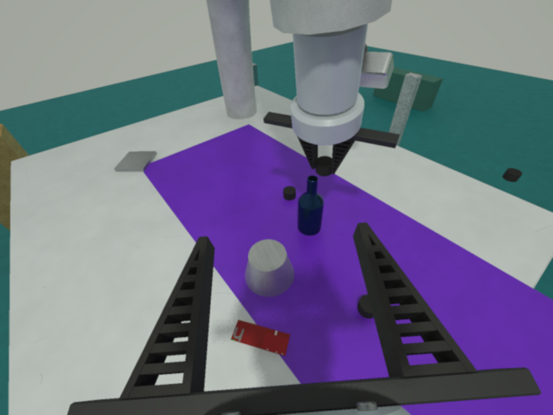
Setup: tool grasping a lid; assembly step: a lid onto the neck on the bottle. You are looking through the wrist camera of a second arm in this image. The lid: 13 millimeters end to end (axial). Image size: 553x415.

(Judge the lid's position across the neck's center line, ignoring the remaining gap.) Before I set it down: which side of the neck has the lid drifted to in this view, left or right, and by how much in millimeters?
Right, 12 millimeters
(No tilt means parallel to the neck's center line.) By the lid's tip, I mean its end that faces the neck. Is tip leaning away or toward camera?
away
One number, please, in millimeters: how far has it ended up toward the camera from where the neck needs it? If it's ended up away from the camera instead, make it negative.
-6 mm
